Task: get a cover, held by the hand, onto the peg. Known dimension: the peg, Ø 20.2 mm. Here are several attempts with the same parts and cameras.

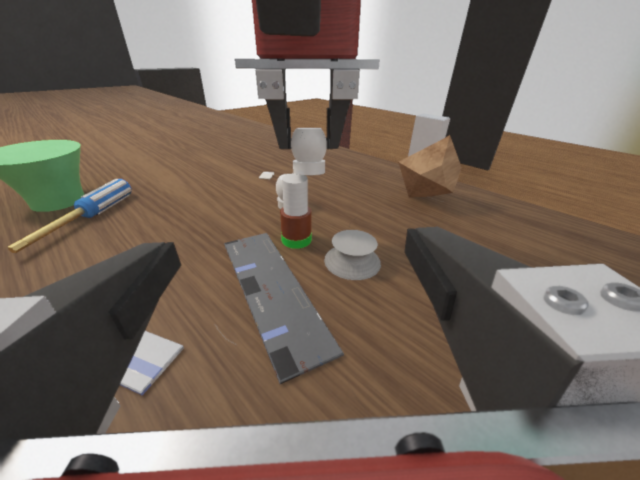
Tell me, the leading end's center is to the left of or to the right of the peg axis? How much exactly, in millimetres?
Right, 11.5 mm
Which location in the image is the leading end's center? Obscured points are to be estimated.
(309, 172)
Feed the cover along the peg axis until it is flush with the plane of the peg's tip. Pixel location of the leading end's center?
(309, 178)
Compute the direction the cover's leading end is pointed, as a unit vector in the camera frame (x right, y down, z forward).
[0.00, 0.92, 0.38]
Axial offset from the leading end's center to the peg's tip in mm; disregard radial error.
4.5 mm

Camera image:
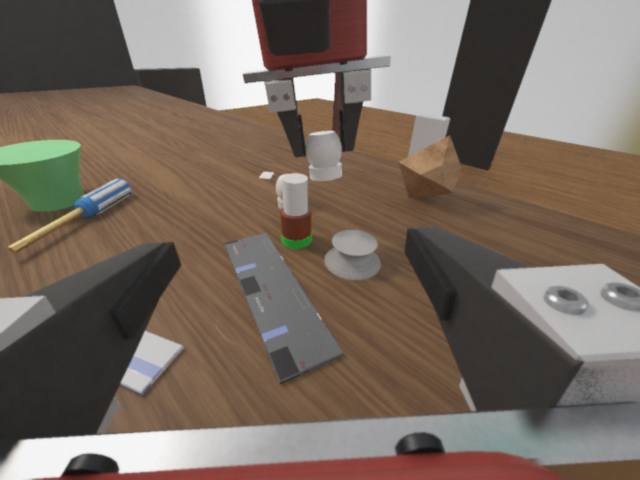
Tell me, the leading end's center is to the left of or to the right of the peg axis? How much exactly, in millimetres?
Right, 24.8 mm
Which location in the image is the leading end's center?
(326, 176)
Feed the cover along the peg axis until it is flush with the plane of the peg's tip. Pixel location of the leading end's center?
(326, 179)
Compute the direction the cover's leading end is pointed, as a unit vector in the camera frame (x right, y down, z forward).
[0.11, 0.89, 0.44]
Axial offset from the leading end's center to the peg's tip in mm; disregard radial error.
2.5 mm

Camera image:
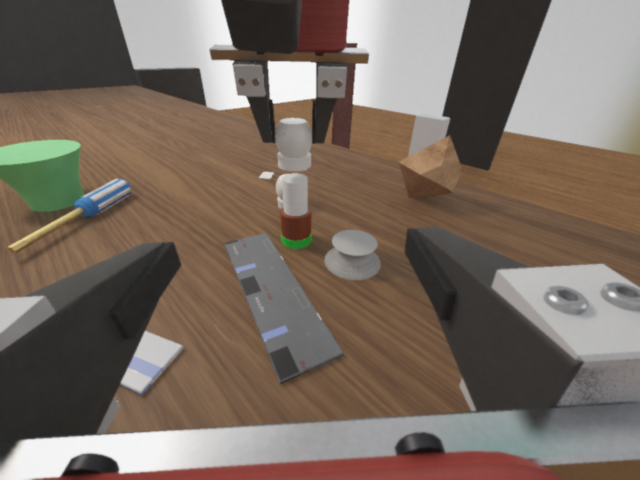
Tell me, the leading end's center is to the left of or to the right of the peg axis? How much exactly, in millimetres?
0.0 mm
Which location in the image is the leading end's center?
(294, 165)
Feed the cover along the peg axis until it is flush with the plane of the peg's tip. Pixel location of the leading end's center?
(294, 178)
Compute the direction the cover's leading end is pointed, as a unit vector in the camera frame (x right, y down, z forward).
[-0.02, 0.83, 0.56]
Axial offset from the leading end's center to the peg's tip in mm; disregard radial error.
10.4 mm

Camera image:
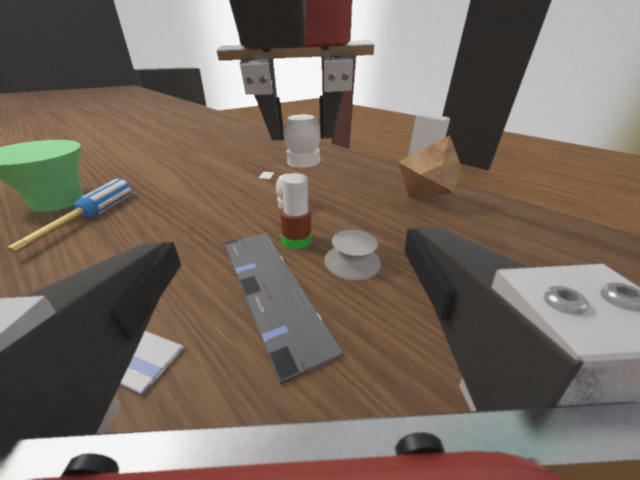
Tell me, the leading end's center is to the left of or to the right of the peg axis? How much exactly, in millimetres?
Right, 7.2 mm
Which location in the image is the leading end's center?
(303, 162)
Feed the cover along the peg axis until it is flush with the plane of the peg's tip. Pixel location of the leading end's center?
(303, 177)
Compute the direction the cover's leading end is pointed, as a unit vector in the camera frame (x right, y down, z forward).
[0.03, 0.82, 0.56]
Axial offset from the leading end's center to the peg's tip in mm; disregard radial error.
12.4 mm

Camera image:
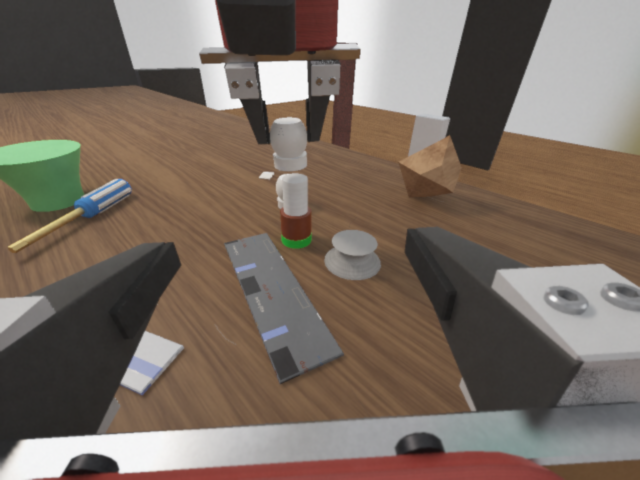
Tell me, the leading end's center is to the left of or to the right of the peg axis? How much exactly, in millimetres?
Left, 2.8 mm
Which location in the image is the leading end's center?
(290, 165)
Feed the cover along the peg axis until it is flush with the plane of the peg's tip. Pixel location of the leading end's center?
(291, 178)
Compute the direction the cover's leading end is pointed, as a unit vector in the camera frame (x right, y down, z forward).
[0.02, 0.82, 0.58]
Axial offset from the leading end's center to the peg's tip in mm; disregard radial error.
10.8 mm

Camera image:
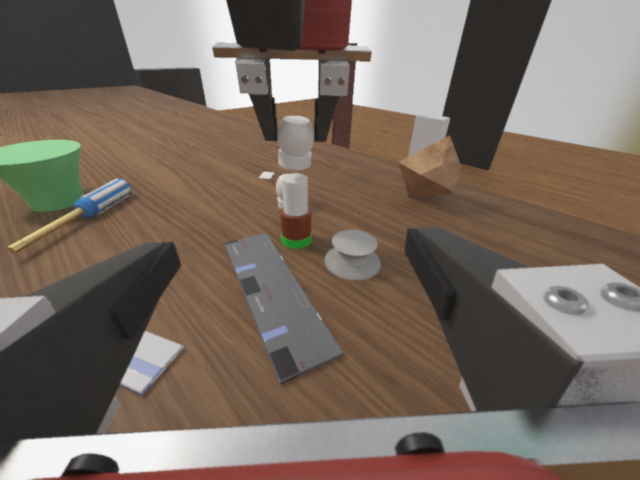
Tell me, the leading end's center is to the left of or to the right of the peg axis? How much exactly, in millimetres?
Right, 0.1 mm
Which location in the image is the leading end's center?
(294, 163)
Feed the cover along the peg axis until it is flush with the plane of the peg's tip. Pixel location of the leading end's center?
(295, 177)
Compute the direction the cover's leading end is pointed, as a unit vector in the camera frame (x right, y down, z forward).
[-0.10, 0.78, 0.61]
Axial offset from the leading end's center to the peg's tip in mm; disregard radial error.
11.5 mm

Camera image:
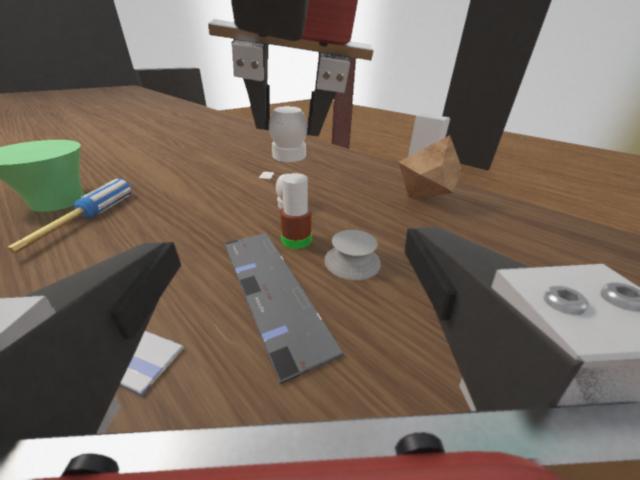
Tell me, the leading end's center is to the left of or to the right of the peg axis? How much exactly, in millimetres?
Left, 3.8 mm
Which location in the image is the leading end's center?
(289, 155)
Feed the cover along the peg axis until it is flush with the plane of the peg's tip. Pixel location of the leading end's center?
(290, 178)
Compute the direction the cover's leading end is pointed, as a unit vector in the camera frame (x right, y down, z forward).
[-0.03, 0.80, 0.60]
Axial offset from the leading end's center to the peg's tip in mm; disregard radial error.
18.1 mm

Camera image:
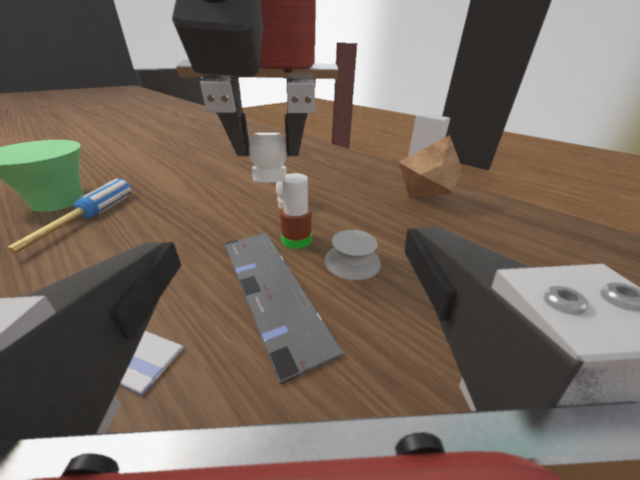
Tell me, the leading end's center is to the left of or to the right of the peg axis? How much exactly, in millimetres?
Left, 19.5 mm
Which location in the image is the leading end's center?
(269, 179)
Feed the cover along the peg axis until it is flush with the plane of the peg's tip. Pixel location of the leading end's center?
(270, 182)
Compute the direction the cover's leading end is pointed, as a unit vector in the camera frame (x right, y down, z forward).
[-0.01, 0.92, 0.40]
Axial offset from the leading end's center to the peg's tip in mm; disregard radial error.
2.5 mm
